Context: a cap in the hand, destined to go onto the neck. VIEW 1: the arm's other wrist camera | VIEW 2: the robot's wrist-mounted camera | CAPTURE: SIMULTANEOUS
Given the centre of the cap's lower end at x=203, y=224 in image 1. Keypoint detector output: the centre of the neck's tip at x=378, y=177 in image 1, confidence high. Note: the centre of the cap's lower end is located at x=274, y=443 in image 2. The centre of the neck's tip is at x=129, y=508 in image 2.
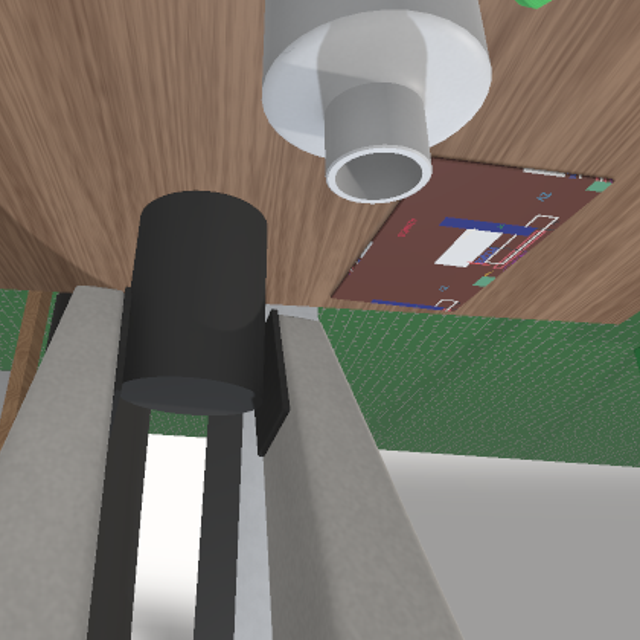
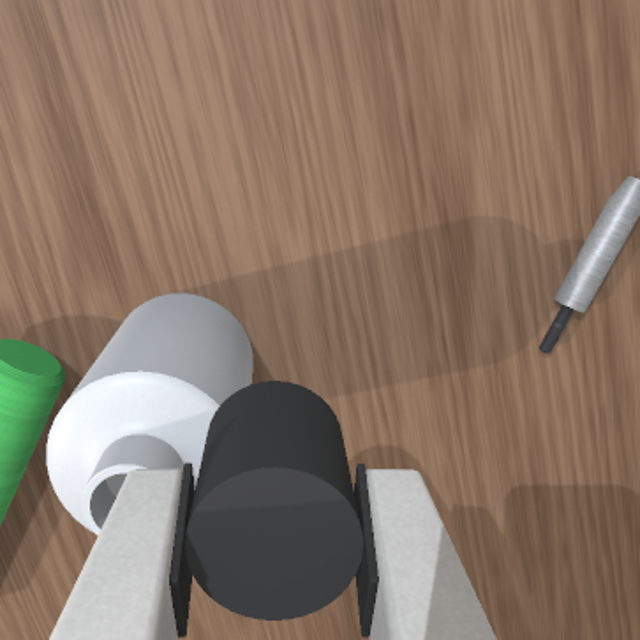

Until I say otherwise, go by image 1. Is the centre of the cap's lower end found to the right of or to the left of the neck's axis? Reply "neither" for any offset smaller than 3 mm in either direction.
Left
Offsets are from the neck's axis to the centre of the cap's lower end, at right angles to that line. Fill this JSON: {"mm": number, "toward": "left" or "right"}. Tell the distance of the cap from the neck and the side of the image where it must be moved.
{"mm": 29.2, "toward": "right"}
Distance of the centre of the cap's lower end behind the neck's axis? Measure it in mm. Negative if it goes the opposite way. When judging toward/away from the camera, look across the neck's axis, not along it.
6.2
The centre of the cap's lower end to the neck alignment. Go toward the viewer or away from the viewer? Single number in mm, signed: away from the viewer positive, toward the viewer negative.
-6.2
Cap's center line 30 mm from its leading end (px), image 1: x=189, y=396
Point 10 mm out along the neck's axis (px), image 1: x=381, y=230
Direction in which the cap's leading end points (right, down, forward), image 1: [0.07, -0.87, 0.49]
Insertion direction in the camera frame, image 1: [0.07, -0.87, 0.49]
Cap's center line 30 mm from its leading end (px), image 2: x=274, y=546
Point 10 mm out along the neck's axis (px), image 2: x=117, y=539
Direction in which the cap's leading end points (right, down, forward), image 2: [-0.02, -0.35, 0.94]
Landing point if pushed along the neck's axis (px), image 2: x=274, y=430
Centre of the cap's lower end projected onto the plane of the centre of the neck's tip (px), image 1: x=206, y=197
